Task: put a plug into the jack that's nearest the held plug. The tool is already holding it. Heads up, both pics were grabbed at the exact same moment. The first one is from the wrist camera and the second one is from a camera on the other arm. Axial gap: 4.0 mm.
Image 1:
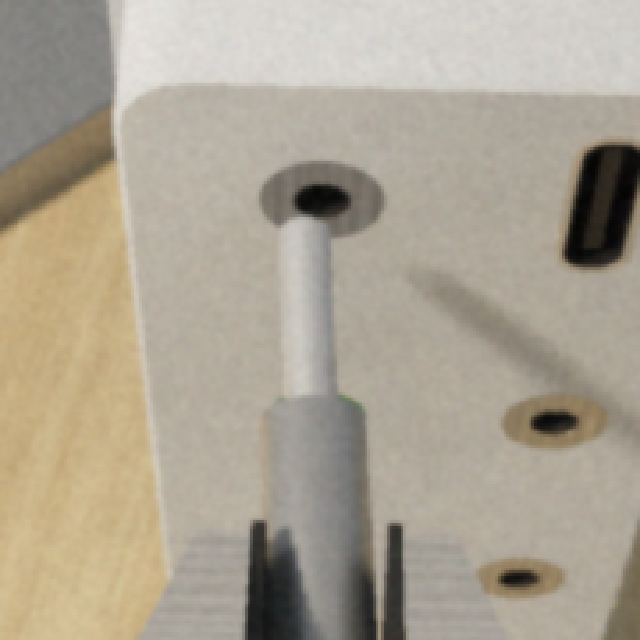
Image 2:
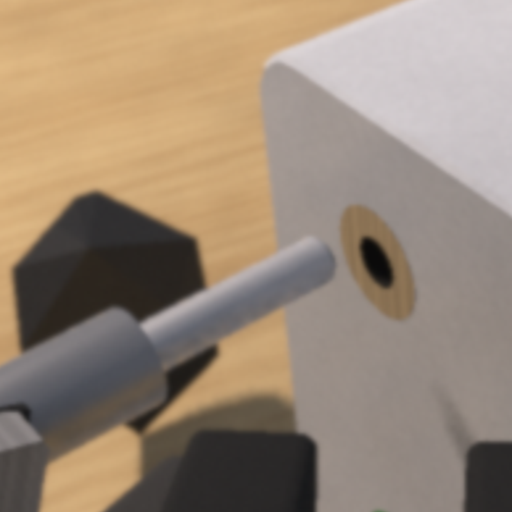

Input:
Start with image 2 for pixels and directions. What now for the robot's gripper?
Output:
Tilt the plug's rear end 2 degrees up in the image and 3 degrees away from the camera, pivoting on its tip. Shift the plug 2.3 mm down in the image. Then slide it straight in.
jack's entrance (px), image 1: (322, 200)
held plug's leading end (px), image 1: (304, 227)
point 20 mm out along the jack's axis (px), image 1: (316, 413)
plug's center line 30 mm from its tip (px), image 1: (318, 567)
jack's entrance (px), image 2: (377, 262)
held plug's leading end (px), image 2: (325, 256)
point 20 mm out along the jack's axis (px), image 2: (164, 366)
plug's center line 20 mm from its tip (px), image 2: (113, 368)
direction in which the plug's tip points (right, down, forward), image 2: [0.75, -0.39, 0.53]
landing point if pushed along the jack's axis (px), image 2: (365, 236)
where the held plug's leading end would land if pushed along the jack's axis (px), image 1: (305, 186)
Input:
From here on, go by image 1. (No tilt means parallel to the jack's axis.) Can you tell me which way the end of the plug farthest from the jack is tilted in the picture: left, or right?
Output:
Right
